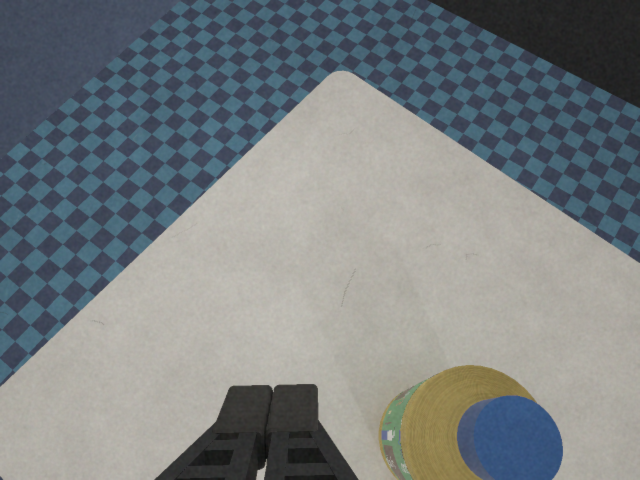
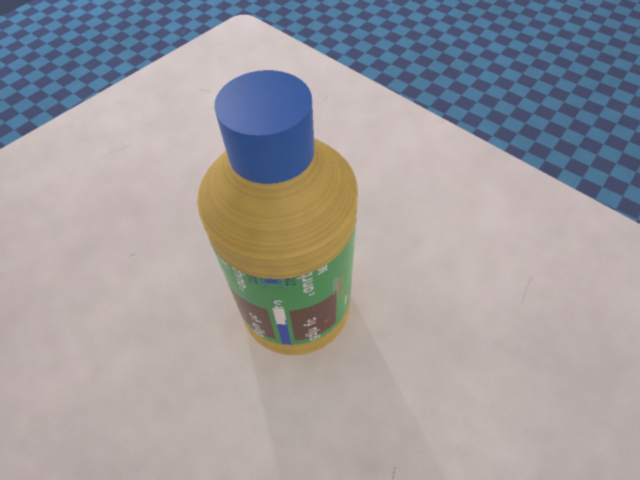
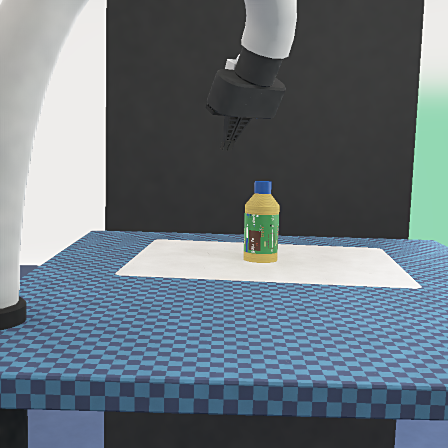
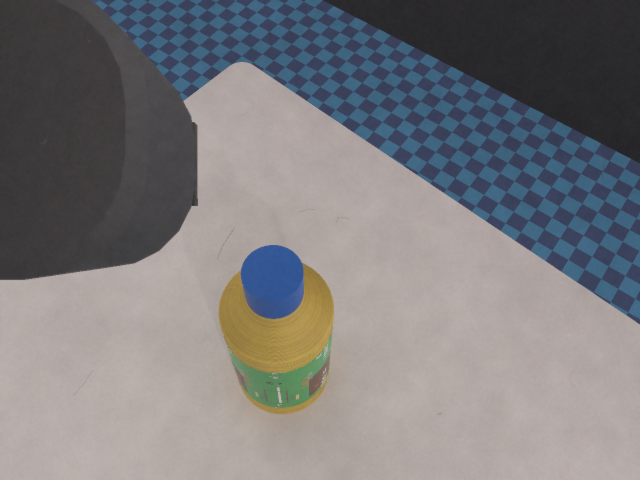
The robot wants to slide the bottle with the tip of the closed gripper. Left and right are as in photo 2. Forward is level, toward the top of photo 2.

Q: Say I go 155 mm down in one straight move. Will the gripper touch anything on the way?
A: Yes.
